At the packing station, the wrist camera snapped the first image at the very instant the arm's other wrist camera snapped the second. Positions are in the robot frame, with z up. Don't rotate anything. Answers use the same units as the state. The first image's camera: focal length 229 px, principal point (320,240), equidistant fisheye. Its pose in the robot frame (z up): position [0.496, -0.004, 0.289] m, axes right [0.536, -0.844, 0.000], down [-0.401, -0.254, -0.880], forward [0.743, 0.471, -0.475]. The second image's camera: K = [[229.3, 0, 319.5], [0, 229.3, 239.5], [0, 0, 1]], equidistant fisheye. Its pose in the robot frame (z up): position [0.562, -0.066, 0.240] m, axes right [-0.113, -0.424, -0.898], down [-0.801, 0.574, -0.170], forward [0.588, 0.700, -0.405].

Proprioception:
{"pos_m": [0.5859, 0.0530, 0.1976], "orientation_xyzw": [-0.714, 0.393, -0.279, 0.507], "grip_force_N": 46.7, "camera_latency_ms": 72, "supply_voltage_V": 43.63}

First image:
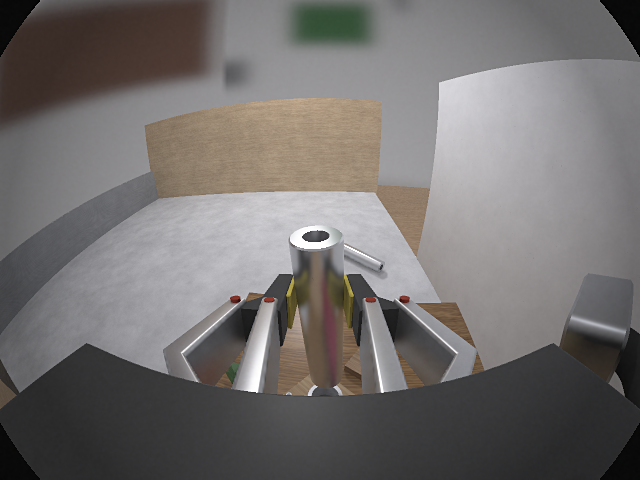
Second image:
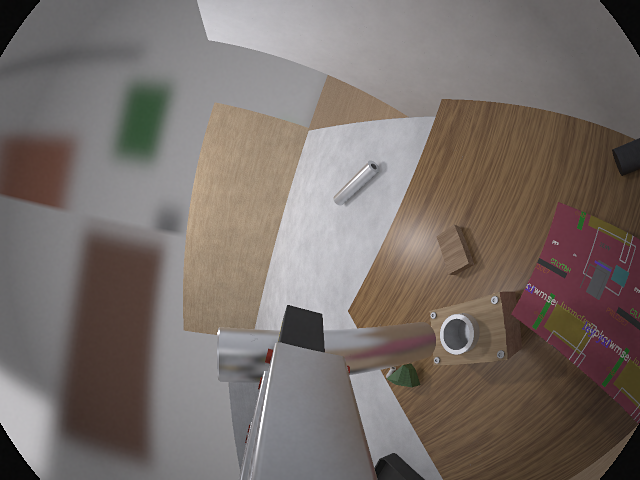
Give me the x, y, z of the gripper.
[0.5859, 0.0530, 0.1976]
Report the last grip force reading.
46.7 N
